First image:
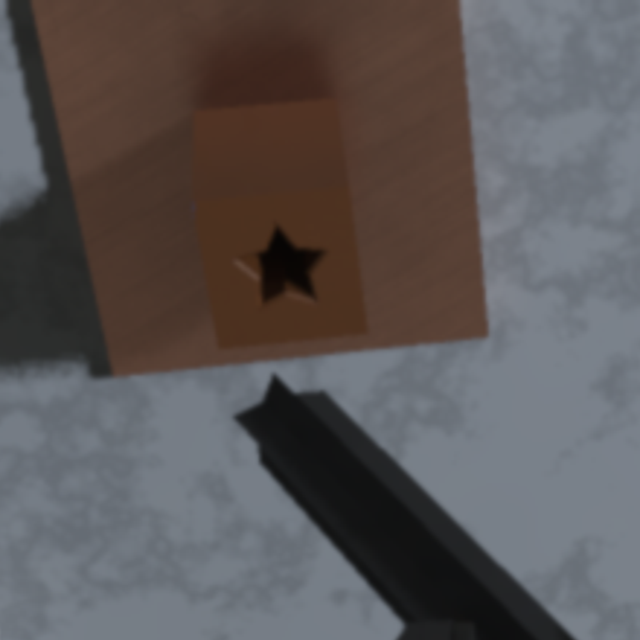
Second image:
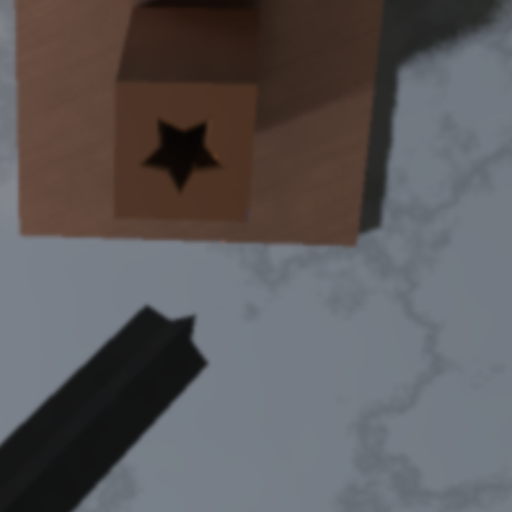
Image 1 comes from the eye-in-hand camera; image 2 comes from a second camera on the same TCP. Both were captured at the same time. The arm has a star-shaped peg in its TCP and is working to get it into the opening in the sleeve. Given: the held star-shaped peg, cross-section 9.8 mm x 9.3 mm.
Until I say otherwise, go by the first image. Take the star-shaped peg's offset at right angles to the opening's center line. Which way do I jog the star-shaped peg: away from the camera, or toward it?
away
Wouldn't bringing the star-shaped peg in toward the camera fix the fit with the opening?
No
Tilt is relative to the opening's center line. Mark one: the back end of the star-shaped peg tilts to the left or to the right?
right
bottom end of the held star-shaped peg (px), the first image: (280, 417)
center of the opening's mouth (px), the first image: (282, 269)
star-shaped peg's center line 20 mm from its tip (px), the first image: (363, 504)
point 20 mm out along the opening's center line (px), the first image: (287, 341)
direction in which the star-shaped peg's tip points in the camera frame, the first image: [-0.52, -0.51, 0.69]
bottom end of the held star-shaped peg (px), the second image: (169, 342)
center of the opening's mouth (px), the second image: (183, 153)
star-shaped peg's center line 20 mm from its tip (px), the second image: (92, 421)
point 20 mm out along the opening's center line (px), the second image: (175, 213)
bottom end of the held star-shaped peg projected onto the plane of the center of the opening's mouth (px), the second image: (187, 182)
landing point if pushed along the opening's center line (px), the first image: (270, 237)
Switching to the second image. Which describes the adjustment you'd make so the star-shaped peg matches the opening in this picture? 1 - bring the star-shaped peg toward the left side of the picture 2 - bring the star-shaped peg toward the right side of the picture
1
